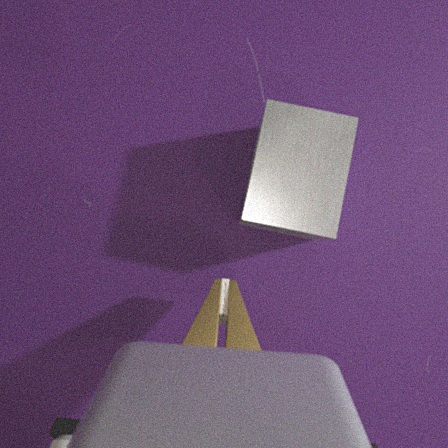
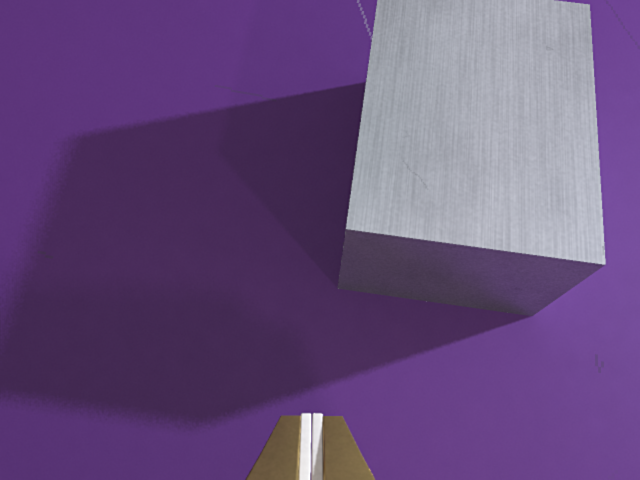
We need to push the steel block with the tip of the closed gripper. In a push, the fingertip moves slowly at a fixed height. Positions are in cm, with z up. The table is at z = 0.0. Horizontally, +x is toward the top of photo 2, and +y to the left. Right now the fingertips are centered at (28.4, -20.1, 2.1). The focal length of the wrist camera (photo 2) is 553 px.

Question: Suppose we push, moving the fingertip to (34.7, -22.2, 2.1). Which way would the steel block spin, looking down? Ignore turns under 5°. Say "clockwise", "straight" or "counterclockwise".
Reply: clockwise

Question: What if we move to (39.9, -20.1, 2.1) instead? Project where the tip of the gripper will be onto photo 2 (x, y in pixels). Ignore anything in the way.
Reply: (313, 4)

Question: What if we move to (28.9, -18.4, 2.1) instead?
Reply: (228, 409)

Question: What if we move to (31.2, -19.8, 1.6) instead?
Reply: (299, 310)
